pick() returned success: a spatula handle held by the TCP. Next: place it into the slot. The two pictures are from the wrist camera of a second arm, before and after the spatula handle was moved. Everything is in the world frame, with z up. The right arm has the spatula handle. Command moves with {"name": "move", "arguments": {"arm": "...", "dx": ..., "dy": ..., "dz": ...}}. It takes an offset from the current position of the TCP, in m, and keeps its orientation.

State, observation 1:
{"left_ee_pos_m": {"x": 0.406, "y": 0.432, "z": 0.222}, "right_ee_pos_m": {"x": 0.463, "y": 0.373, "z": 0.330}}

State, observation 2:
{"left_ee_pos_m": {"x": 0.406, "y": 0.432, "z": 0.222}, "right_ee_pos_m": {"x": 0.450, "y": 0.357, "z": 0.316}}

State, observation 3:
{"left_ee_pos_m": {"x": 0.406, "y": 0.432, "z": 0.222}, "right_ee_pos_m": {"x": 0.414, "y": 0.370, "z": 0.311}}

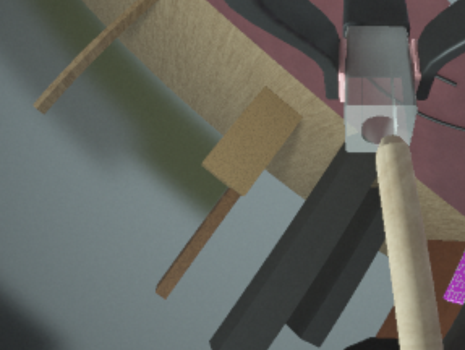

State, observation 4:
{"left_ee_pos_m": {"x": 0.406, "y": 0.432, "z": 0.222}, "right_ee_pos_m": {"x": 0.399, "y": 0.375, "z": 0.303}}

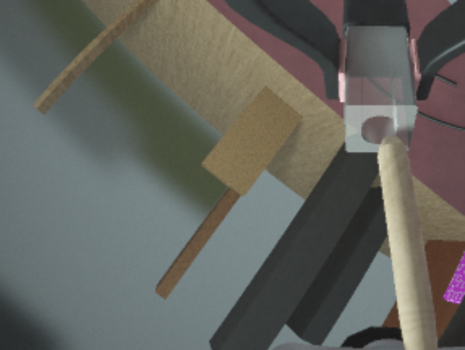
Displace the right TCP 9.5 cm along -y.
{"name": "move", "arguments": {"arm": "right", "dx": 0.000, "dy": -0.095, "dz": 0.000}}
